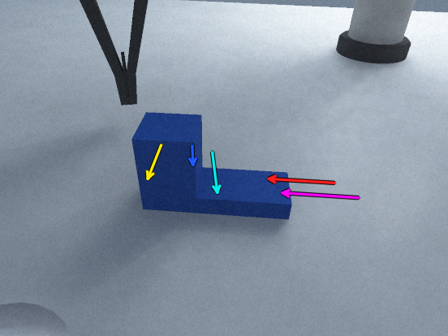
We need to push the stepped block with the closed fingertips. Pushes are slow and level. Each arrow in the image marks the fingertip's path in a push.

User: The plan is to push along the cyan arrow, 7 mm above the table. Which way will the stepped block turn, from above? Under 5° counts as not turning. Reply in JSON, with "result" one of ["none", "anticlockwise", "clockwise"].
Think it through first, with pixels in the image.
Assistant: The push goes from (212, 152) to (217, 192).
In the image, it goes mostly down.
The center of mass is at (192, 171). Projected to the push's height, it's at (193, 188).
The push's line passes right of the center of mass.
Pushing down, right of the center of mass, turns it clockwise.
Answer: {"result": "clockwise"}
